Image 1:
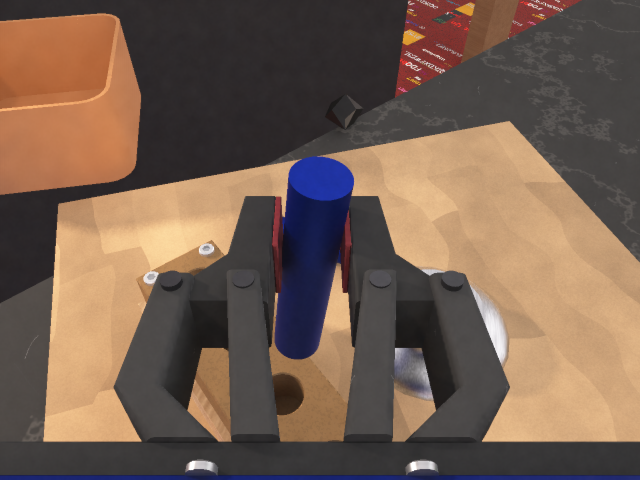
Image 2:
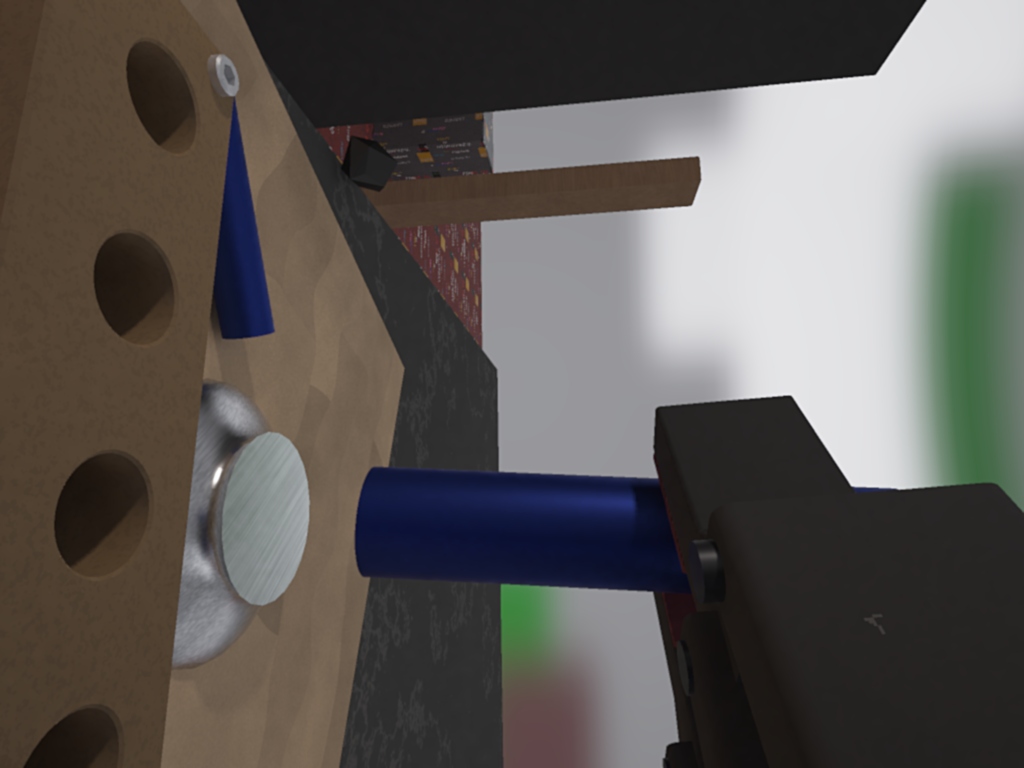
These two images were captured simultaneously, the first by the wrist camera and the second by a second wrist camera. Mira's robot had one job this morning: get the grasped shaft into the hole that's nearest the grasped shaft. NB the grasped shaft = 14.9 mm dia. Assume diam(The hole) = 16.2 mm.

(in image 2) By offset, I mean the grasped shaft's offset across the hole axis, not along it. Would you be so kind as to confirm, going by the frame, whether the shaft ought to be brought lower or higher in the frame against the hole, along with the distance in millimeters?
Higher, 1.5 mm
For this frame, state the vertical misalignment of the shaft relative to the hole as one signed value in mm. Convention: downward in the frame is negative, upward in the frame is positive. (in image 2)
-1.5 mm
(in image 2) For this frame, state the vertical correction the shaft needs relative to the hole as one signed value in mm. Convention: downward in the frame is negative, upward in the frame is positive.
+1.5 mm
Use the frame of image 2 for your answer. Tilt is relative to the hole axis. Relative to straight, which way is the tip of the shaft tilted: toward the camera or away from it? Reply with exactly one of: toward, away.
toward
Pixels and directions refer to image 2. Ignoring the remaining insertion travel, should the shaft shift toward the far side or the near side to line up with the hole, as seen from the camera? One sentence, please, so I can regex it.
It should shift toward the near side.
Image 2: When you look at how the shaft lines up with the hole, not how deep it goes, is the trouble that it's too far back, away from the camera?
Yes
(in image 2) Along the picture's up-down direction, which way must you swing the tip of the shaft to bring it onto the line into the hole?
Downward
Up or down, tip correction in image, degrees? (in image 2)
Down 3°
